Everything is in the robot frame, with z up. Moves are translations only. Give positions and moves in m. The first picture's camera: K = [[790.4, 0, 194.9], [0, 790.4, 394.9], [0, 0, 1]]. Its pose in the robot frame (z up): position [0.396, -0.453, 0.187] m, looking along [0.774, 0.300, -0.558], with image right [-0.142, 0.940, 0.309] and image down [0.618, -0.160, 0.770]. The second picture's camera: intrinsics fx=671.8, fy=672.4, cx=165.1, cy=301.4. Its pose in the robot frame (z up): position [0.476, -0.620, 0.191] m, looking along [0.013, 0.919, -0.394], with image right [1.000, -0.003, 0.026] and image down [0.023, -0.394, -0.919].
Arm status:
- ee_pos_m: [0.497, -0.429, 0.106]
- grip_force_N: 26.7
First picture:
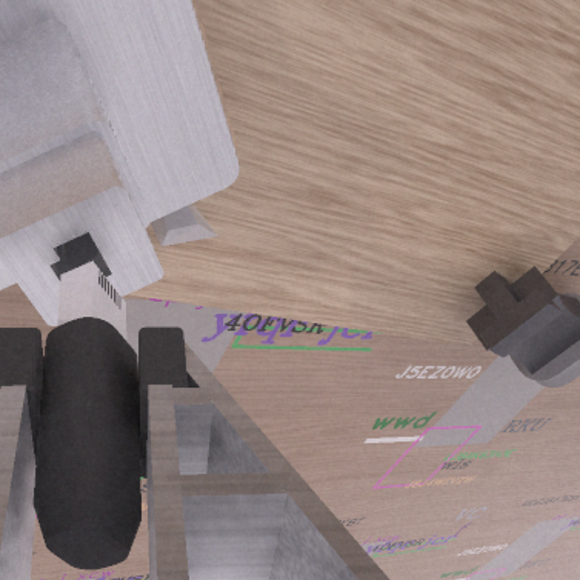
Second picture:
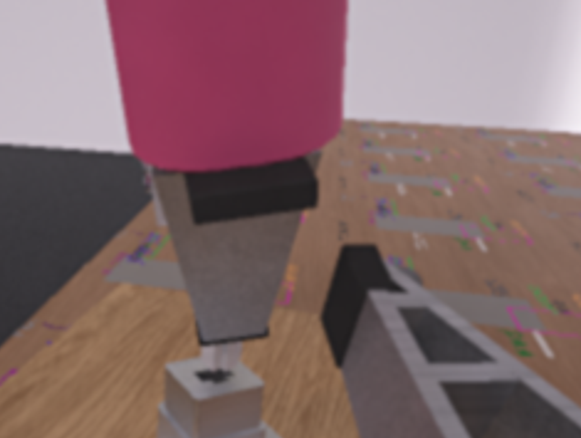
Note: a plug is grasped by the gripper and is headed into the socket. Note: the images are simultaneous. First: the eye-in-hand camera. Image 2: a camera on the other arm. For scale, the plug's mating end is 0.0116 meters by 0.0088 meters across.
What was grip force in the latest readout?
26.7 N
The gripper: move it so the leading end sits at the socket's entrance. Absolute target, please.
[0.495, -0.430, 0.101]
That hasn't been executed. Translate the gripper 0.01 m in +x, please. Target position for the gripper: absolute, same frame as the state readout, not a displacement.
[0.507, -0.429, 0.106]
